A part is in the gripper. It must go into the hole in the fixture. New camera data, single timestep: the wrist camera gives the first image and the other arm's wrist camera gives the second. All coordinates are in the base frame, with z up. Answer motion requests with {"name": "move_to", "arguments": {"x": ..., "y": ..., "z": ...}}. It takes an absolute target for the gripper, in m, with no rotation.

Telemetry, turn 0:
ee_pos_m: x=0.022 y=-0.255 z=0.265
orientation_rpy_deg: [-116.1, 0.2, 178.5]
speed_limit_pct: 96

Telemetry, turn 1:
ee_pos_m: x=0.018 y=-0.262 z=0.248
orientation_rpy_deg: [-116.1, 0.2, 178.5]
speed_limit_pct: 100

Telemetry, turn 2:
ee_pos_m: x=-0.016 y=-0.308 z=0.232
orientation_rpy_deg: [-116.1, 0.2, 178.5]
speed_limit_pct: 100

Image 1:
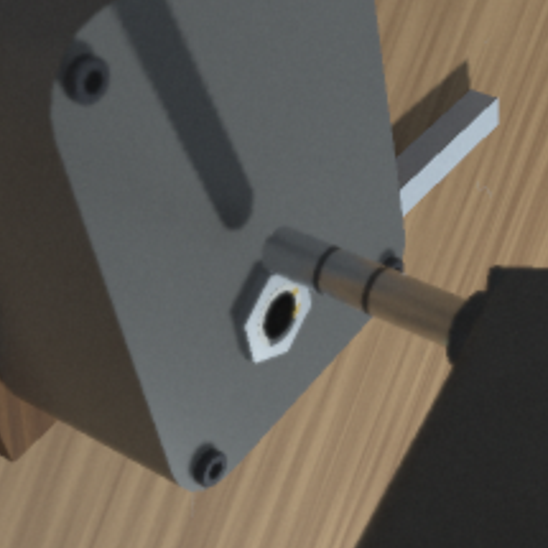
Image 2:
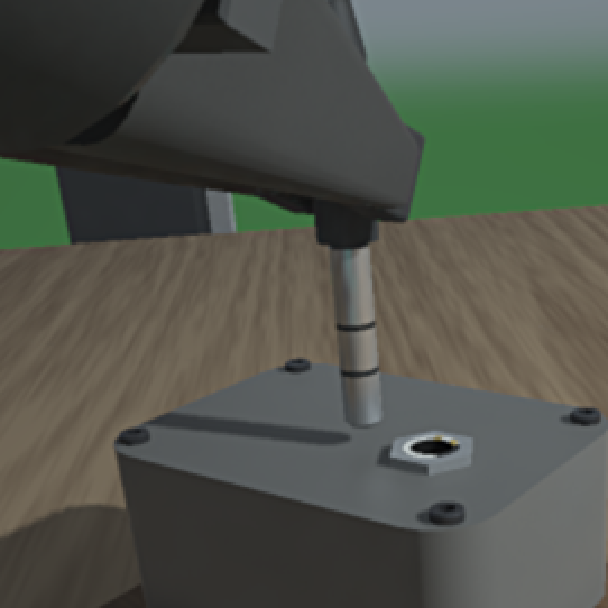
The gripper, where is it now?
x=-0.016 y=-0.308 z=0.232

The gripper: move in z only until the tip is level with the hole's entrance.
{"name": "move_to", "arguments": {"x": -0.016, "y": -0.308, "z": 0.230}}

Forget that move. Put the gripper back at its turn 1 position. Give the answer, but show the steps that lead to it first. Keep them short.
Now at x=-0.016 y=-0.308 z=0.232
Move by x=0.034 y=0.046 z=0.016
x: -0.016 + 0.034 = 0.018
y: -0.308 + 0.046 = -0.262
z: 0.232 + 0.016 = 0.248
Final answer: {"name": "move_to", "arguments": {"x": 0.018, "y": -0.262, "z": 0.248}}

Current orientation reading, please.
[-116.1, 0.2, 178.5]

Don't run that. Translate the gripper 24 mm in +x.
{"name": "move_to", "arguments": {"x": 0.008, "y": -0.308, "z": 0.232}}
